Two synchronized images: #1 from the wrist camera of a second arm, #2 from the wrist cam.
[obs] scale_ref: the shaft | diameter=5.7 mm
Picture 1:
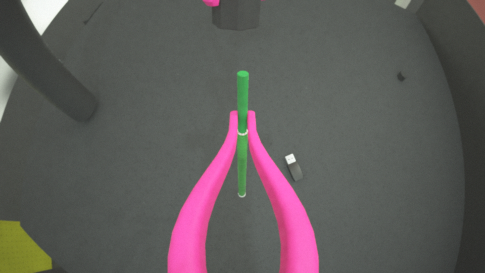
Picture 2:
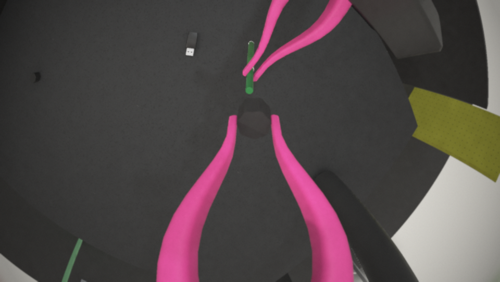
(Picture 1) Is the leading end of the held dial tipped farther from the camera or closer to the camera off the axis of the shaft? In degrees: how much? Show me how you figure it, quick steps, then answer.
If it were straight, the held dial would be seen about 74° from end-on
It's seen about 73° from end-on
Its rear end leans 74 - 73 = 1° closer to the camera, so its leading end points farther from the camera
=> 1 degree farther
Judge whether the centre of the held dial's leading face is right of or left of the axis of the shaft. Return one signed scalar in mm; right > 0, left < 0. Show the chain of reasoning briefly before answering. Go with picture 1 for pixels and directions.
Leading end at [236, 23], shaft at [242, 73]
Gap along the axis ≈ 26.0 mm
Pushed straight on, it lands at [236, 74]
Its miss has a component of 6.2 px left
Scale that way ≈ 2.05 px/mm
Offset = 6.2 / 2.05 = 3.0 mm
=> -3.0
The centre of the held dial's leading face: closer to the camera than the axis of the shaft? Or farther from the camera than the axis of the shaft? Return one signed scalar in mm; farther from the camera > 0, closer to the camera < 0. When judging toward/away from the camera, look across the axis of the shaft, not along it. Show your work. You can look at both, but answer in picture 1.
Picture 1: leading end at [236, 23], shaft at [242, 73]
Picture 2: leading end at [254, 110], shaft at [249, 90]
Let g be the gap along the axis, d the offset away from picture 1's camera, and s the offset to the right in picture 1
s ≈ -3.0 mm
In picture 1 it looks 21.5 mm out along the axis: 0.86 g + 0.51 d + 0.01 s = 21.5
In picture 2 it looks 3.5 mm across the axis (right is positive): -0.52 d - 0.85 s = 3.5
Solving: g = 26.1 mm, d = -1.8 mm
=> -1.8
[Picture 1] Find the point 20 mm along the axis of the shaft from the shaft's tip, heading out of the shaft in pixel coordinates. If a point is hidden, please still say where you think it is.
[243, 35]
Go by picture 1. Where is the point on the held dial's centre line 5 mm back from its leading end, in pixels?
[236, 12]
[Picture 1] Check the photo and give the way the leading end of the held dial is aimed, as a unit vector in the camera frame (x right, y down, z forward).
[-0.03, 0.66, 0.75]
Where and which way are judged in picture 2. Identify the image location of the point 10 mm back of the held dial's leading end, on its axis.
[254, 119]
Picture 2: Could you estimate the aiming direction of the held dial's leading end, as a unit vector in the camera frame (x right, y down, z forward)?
[0.03, -0.63, 0.77]
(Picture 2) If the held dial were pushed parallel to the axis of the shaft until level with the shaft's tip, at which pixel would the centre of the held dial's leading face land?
[254, 91]
